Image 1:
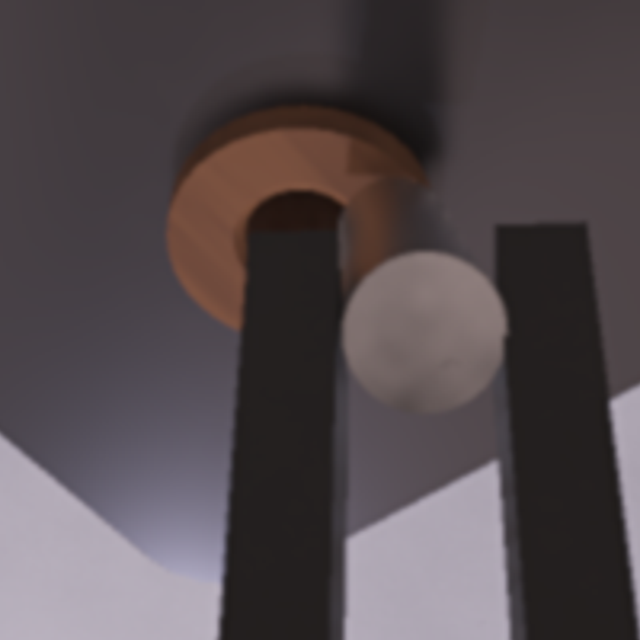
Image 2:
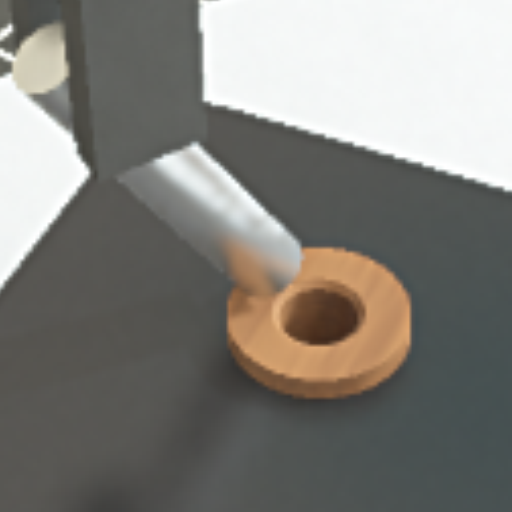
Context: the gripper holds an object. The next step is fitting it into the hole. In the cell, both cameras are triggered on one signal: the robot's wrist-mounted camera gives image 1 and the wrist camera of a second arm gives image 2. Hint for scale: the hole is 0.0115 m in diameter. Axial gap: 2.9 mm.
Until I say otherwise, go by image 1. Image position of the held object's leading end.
[394, 233]
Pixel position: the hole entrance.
[301, 241]
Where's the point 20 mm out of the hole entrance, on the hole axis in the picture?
[295, 375]
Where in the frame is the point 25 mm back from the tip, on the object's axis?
[404, 266]
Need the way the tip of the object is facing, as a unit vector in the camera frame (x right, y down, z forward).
[0.02, -0.22, 0.98]
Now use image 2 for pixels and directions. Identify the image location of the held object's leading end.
[269, 265]
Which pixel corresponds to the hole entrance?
[318, 312]
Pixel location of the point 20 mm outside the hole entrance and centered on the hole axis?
[317, 212]
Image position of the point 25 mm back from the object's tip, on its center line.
[182, 185]
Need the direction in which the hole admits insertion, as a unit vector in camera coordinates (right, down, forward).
[0.10, 0.74, 0.66]
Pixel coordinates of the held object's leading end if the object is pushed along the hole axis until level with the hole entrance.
[269, 279]
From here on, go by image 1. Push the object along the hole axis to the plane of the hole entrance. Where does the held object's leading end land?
[394, 215]
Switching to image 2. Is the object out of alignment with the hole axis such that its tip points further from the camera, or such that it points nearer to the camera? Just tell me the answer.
further
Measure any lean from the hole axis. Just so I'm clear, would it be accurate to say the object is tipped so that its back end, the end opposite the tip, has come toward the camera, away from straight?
Yes
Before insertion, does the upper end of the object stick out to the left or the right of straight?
left
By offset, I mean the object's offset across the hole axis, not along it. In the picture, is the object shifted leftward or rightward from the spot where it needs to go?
It's shifted leftward.
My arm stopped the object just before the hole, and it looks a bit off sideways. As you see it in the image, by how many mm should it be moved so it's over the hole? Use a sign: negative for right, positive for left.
-7.1 mm
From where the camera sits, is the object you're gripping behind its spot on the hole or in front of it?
Behind
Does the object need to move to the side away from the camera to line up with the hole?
No
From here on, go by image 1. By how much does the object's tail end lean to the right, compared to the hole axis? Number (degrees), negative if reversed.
1
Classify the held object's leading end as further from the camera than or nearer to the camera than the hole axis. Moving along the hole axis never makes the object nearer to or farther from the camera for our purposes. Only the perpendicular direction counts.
nearer
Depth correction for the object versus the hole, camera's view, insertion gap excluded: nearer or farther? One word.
farther
